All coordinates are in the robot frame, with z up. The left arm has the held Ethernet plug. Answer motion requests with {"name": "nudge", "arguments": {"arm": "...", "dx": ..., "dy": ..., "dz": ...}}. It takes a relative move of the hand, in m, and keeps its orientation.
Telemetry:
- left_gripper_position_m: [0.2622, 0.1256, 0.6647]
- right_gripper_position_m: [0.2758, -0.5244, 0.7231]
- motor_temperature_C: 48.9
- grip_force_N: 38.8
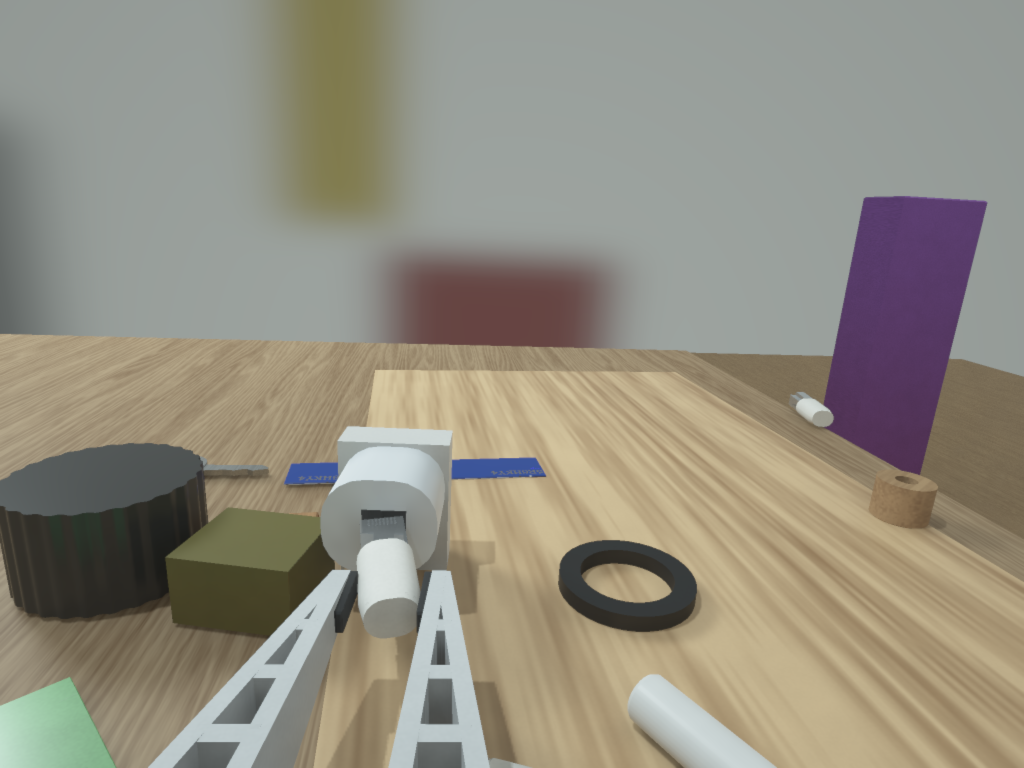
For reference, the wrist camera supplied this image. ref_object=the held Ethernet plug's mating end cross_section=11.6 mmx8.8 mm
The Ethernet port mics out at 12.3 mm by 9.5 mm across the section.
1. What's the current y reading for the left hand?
0.1256 m

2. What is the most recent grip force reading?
38.8 N
